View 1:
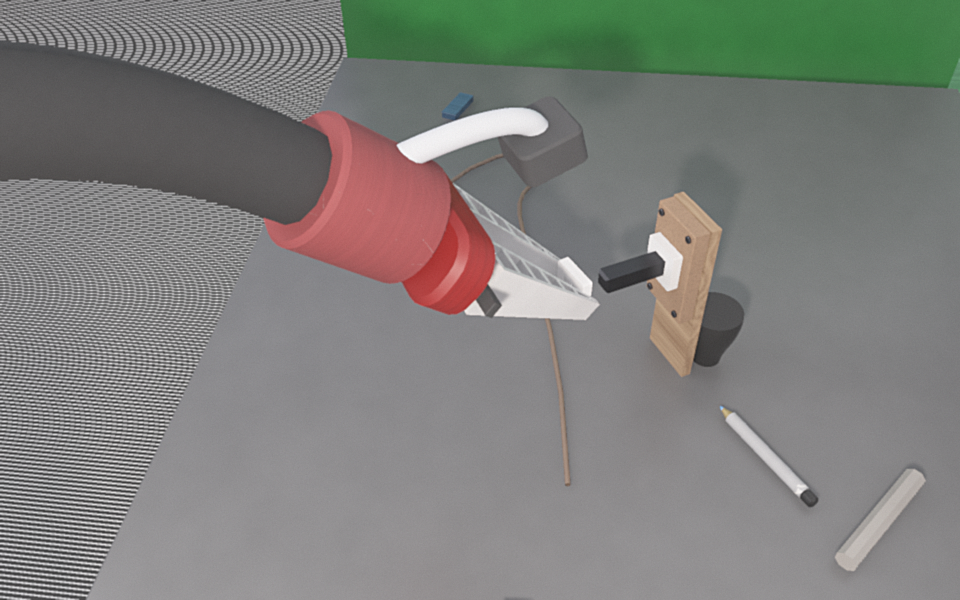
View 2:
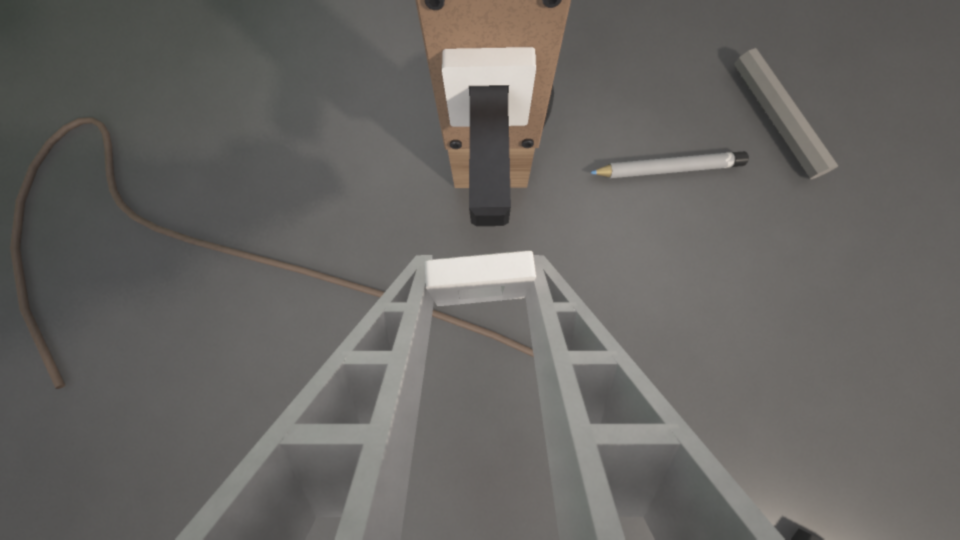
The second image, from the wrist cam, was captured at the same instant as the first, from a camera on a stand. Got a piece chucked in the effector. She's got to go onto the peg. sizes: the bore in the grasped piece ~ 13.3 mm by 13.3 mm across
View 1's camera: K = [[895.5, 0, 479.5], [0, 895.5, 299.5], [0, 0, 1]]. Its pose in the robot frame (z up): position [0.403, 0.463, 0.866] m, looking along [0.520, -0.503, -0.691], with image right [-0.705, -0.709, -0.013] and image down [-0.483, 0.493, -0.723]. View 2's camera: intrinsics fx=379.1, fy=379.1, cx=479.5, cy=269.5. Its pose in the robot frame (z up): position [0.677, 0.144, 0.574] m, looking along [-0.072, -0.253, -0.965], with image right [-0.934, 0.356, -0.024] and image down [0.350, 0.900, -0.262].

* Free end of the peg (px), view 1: (601, 281)
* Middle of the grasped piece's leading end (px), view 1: (578, 285)
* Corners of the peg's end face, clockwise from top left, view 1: (598, 272), (605, 280), (604, 290), (597, 282)
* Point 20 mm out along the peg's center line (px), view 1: (574, 290)
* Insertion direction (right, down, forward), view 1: [0.91, -0.29, 0.29]
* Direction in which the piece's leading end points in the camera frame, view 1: [0.87, -0.34, 0.35]
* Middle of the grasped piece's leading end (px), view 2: (478, 269)
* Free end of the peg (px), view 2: (489, 221)
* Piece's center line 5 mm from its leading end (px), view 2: (480, 285)
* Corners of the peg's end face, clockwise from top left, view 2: (475, 215), (504, 215), (503, 226), (476, 226)
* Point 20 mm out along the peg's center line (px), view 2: (490, 283)
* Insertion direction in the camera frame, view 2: [0.00, -0.97, 0.26]
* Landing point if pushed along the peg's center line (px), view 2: (478, 221)
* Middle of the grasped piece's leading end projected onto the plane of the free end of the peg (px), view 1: (598, 278)
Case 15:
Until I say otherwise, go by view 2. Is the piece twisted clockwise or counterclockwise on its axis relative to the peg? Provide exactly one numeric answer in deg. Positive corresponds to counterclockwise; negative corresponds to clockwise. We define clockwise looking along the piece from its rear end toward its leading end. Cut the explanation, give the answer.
-1
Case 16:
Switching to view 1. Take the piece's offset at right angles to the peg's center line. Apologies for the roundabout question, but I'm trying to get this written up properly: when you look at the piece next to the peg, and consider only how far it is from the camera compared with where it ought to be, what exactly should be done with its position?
Move it closer to the camera
